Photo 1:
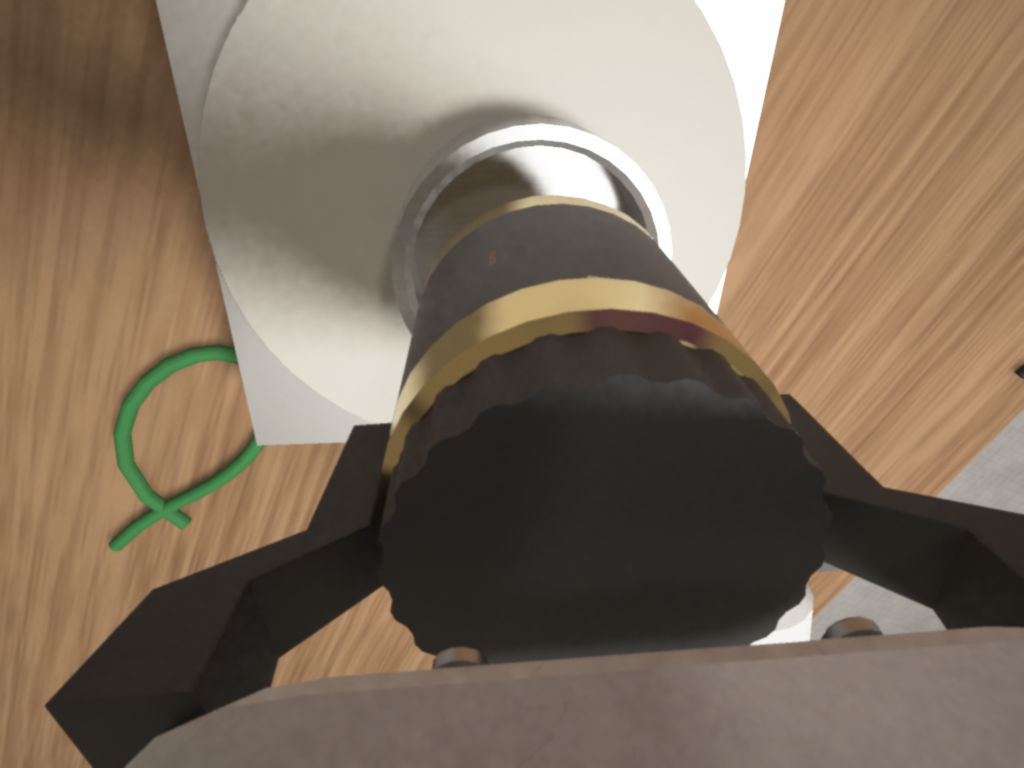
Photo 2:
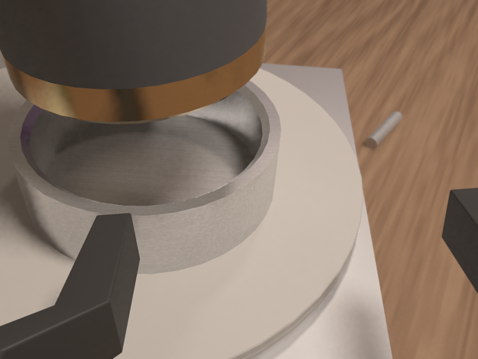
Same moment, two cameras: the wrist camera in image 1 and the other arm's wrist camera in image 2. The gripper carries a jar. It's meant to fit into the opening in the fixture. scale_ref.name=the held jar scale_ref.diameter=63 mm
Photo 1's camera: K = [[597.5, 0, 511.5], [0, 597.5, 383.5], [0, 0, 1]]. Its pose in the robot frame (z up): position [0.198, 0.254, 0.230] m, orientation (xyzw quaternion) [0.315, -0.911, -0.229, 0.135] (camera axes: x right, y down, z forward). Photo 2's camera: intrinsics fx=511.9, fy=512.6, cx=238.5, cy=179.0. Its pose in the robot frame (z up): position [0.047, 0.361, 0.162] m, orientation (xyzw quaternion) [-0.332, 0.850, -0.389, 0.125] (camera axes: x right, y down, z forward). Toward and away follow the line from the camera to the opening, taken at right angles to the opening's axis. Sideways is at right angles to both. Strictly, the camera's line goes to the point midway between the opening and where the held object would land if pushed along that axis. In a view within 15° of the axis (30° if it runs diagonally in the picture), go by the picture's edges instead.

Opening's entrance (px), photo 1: x=534, y=276
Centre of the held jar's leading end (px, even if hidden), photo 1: x=548, y=324
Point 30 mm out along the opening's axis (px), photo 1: x=551, y=321
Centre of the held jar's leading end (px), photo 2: x=141, y=55
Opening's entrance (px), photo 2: x=148, y=120
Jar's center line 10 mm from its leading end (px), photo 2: x=135, y=18
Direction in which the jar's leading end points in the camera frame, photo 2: [0.01, 0.74, 0.67]
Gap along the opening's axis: 22.8 mm
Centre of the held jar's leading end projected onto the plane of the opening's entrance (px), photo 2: x=148, y=128
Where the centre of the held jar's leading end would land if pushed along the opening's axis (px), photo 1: x=535, y=290
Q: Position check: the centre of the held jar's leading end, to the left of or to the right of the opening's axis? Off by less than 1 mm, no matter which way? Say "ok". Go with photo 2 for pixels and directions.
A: ok
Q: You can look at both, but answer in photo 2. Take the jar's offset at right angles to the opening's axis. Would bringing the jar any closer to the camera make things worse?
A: Yes
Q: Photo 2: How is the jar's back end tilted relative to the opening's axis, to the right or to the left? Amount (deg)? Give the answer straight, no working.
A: 3° left
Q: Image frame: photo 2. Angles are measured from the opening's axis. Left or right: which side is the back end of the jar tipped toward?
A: Left
